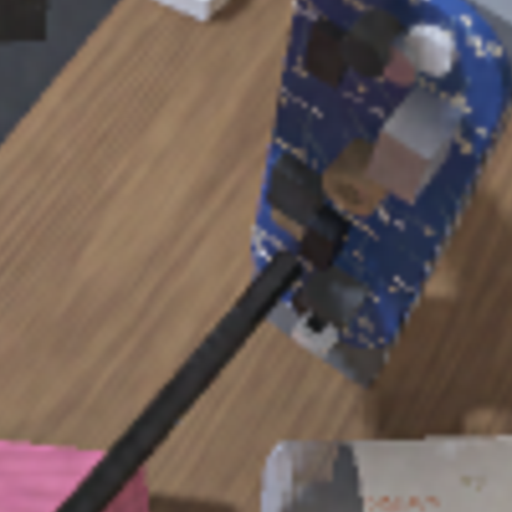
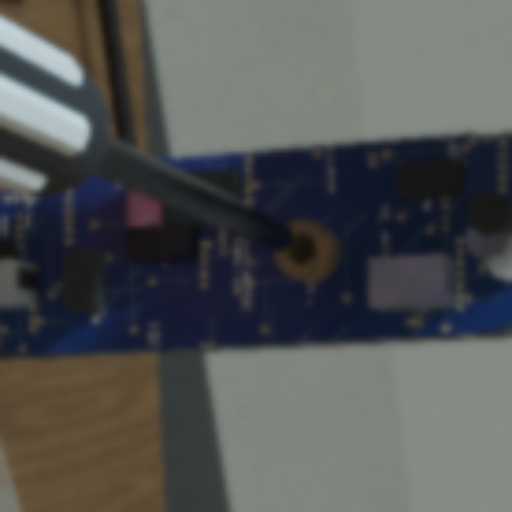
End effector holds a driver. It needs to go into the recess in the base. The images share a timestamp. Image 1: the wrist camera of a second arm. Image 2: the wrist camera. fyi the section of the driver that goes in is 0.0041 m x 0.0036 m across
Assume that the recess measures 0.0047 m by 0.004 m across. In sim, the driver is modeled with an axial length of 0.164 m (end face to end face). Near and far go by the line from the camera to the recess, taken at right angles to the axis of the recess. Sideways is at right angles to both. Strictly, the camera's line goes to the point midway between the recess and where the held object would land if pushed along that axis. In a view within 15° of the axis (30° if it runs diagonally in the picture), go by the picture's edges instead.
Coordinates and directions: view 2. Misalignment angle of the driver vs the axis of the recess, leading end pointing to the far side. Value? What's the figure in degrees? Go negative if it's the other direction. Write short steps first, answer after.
If it were straight, the driver would be seen about 16° from end-on
It's seen about 16° from end-on
Its tail end leans 16 - 16 = 0°
Answer: 0
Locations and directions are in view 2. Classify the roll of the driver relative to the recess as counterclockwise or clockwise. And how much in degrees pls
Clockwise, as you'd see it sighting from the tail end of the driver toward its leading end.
Hard to tell from this view: somewhere between 26 degrees clockwise and 5 degrees counterclockwise. I'd look again from closer, or from another side.
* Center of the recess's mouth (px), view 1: (347, 193)
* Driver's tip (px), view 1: (291, 259)
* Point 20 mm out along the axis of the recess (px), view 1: (254, 308)
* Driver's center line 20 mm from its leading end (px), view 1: (191, 381)
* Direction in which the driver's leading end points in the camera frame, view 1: [0.63, -0.67, 0.39]
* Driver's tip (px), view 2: (280, 237)
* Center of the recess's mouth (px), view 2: (301, 249)
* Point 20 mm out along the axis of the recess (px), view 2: (264, 232)
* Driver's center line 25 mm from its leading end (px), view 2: (229, 214)
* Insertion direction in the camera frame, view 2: [0.39, -0.02, 0.92]
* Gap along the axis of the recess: 12.0 mm
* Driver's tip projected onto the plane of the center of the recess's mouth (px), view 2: (302, 247)
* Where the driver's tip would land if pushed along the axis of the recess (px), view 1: (346, 192)
